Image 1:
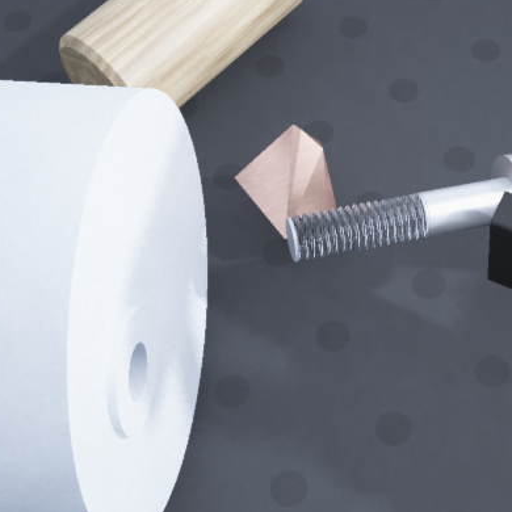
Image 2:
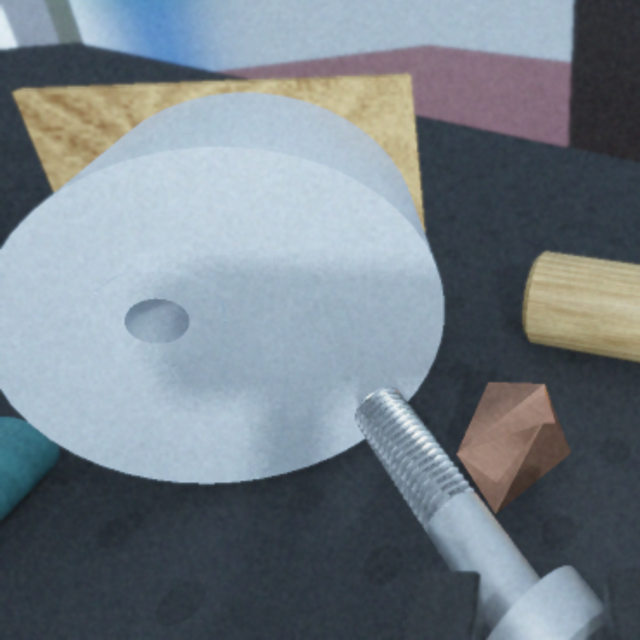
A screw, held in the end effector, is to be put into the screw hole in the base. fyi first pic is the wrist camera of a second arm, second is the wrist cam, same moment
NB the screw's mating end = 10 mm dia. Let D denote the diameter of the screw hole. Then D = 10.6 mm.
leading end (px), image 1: (290, 239)
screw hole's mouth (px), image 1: (138, 372)
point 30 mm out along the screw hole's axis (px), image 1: (308, 385)
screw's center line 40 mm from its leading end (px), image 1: (469, 206)
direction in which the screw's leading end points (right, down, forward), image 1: [-0.96, 0.20, -0.18]
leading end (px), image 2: (377, 405)
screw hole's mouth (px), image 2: (157, 321)
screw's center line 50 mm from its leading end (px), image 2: (533, 629)
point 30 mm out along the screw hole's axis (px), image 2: (103, 433)
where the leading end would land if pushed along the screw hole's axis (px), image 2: (370, 343)
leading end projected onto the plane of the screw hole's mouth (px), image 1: (191, 233)
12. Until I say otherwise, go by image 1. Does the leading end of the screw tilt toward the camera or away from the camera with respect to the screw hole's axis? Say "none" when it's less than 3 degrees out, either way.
toward
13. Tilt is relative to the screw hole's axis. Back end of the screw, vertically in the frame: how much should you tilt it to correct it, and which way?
15°, down
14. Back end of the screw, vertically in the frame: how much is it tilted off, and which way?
15°, up
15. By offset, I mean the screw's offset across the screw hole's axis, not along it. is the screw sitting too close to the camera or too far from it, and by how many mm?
too far from the camera, 31.4 mm
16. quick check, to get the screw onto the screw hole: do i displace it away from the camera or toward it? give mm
toward the camera, 31.4 mm
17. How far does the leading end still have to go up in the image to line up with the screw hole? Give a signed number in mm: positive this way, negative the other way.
-27.2
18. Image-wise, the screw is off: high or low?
High
